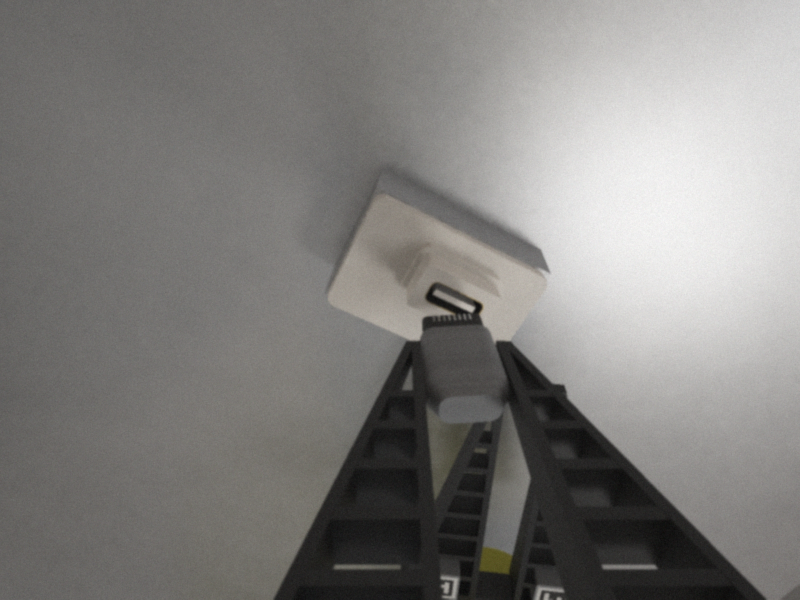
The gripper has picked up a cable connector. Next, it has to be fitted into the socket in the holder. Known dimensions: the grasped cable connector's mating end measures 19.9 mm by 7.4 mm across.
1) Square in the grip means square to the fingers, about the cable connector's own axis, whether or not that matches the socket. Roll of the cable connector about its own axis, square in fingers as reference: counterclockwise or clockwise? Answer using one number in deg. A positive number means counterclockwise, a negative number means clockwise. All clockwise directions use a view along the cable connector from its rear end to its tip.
3

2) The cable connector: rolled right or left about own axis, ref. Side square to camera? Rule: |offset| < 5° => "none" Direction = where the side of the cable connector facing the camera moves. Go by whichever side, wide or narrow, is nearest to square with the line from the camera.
right

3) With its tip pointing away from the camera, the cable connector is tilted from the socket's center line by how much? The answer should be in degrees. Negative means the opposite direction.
-1

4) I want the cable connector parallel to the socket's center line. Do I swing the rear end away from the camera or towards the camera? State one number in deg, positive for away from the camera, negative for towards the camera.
-1

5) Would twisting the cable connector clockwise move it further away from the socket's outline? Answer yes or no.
No

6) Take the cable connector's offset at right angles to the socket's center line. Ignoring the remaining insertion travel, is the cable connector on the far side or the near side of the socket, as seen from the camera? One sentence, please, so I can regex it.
It is on the far side.

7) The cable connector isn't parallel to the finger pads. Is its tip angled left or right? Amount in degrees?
left, 1°

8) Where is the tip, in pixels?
[451, 323]

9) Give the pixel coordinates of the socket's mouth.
[454, 302]

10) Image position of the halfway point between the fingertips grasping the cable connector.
[457, 348]

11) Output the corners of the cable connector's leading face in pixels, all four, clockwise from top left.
[421, 316], [480, 312], [480, 331], [422, 334]

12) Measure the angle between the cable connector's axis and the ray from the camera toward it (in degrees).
31°

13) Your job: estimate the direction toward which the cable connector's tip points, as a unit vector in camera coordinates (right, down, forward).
[-0.02, -0.46, 0.89]

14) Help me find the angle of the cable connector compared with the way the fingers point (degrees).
3°

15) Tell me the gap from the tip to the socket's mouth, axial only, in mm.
10 mm

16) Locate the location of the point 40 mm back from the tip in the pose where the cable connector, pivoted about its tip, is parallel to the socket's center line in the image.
[463, 396]

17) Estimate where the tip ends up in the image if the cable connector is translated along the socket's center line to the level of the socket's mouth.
[448, 310]
